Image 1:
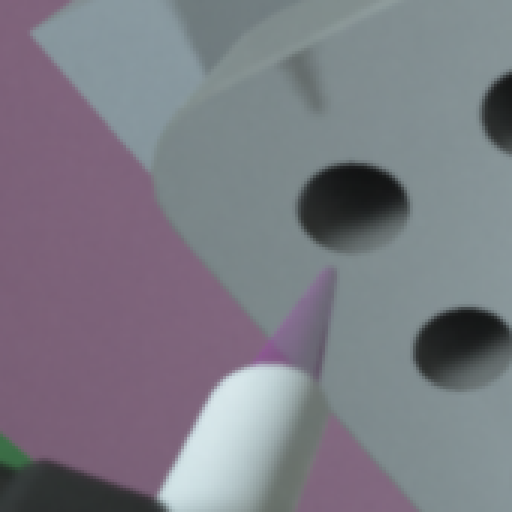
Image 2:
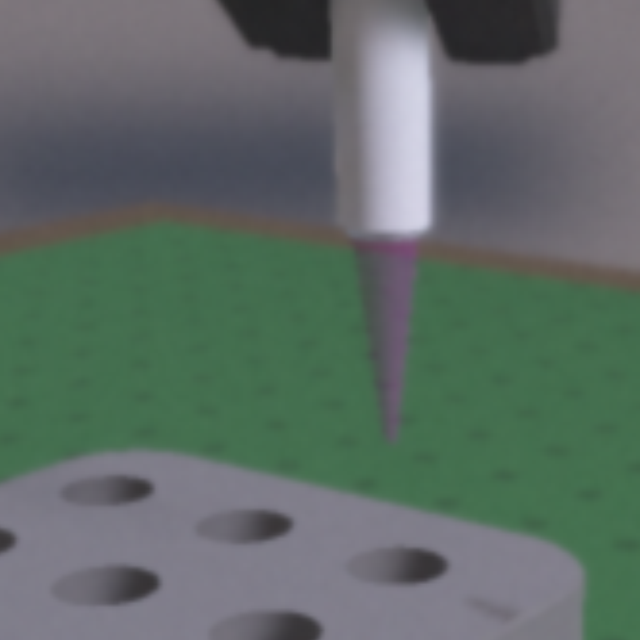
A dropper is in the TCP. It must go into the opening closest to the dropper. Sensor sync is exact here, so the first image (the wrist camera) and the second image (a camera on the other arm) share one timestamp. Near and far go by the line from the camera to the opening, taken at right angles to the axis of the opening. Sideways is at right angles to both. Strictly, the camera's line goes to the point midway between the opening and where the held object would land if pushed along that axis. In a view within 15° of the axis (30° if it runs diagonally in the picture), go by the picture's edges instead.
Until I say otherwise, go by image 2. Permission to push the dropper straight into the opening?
Yes. It's lined up and straight, so guide it straight in.
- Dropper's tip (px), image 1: (330, 271)
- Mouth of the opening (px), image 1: (353, 208)
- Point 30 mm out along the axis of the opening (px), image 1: (276, 379)
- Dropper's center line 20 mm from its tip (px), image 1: (273, 401)
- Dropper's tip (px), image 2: (390, 441)
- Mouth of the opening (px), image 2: (397, 565)
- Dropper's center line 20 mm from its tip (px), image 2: (385, 239)
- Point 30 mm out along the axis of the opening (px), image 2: (390, 276)
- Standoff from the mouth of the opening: 13.7 mm
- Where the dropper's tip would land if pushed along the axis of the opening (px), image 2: (393, 568)
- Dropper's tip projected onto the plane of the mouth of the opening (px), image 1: (360, 204)

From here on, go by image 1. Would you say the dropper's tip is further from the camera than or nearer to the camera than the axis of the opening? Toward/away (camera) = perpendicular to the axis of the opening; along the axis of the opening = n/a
Nearer

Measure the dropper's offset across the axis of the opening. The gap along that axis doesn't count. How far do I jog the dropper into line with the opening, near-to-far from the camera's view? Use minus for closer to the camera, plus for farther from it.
+0.7 mm
